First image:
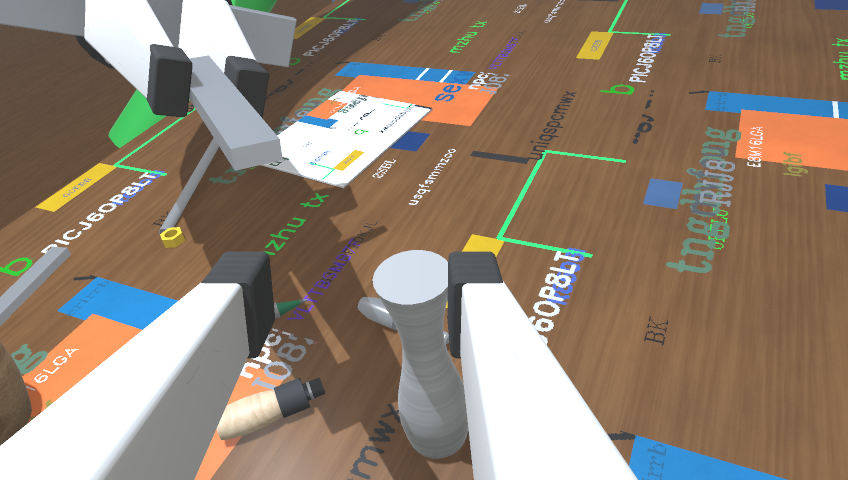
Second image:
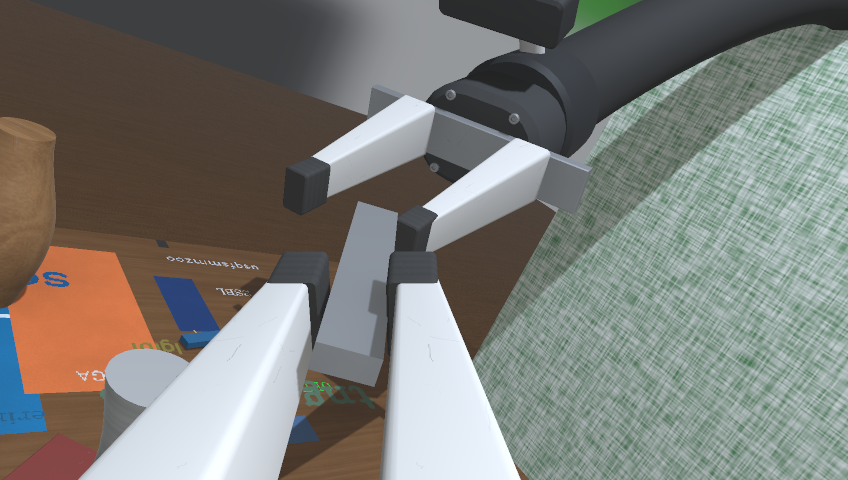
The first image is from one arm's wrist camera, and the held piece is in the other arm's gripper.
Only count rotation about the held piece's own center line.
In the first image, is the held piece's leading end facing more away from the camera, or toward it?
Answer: toward

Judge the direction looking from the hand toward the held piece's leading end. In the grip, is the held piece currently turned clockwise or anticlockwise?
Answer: clockwise
